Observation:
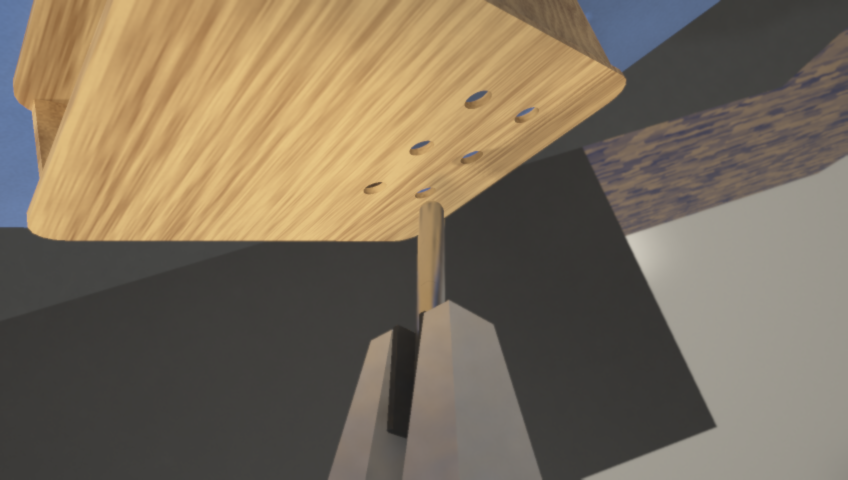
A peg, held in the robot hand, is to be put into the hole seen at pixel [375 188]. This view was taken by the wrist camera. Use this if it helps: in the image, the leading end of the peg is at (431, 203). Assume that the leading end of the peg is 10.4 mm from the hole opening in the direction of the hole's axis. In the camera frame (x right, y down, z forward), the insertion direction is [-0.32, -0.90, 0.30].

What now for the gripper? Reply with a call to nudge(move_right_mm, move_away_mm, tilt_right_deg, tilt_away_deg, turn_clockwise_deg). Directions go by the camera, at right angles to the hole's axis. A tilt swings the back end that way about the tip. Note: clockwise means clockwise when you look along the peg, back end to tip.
nudge(-11.0, 5.2, 16, 22, 0)
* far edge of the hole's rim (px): (377, 192)
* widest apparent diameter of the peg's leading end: 11 px
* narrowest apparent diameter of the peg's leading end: 8 px
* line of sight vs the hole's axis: 65 degrees
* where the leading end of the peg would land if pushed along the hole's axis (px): (416, 163)
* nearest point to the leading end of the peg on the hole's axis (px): (388, 227)
